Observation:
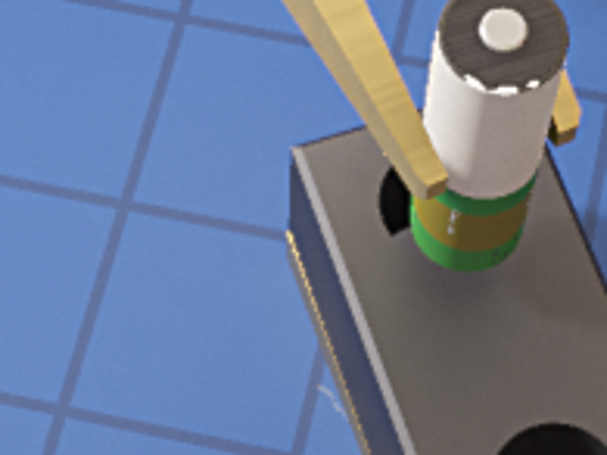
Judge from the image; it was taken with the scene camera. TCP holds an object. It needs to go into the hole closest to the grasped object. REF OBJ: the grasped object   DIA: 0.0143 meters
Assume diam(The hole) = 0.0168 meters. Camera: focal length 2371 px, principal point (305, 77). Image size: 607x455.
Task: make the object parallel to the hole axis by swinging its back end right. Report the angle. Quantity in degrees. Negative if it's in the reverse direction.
0
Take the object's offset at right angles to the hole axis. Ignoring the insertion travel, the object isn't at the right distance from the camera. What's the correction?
Move it farther from the camera.
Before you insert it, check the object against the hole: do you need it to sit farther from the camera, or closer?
Farther
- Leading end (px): (466, 220)
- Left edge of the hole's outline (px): (379, 190)
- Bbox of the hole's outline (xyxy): [378, 143, 507, 261]
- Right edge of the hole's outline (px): (506, 213)
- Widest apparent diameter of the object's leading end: 113 px
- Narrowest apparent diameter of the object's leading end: 103 px
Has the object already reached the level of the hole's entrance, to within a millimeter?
No
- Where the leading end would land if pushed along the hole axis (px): (462, 243)
